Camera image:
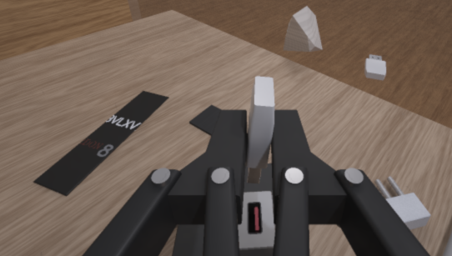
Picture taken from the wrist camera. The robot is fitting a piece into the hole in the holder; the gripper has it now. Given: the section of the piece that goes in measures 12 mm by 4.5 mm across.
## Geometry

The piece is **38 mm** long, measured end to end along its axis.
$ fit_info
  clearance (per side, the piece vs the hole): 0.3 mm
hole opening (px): (254, 217)
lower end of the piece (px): (253, 169)
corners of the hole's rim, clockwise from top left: (248, 203), (259, 202), (261, 232), (248, 233)
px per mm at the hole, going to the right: 2.4
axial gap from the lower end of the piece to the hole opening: 26.1 mm
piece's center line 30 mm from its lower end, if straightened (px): (252, 109)
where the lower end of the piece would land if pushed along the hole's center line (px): (254, 210)
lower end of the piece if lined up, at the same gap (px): (253, 176)

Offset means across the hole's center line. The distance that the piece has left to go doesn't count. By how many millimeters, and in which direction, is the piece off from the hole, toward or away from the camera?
2.9 mm away from the camera

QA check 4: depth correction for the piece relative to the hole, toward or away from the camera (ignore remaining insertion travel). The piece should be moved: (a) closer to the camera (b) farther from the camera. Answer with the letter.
a

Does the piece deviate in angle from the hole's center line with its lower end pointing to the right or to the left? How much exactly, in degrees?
left, 6.0°

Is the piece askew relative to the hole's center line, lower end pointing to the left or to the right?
left

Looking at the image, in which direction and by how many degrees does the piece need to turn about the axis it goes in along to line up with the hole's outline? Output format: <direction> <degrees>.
counterclockwise 3.5

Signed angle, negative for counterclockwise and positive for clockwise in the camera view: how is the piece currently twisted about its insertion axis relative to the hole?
3.5°
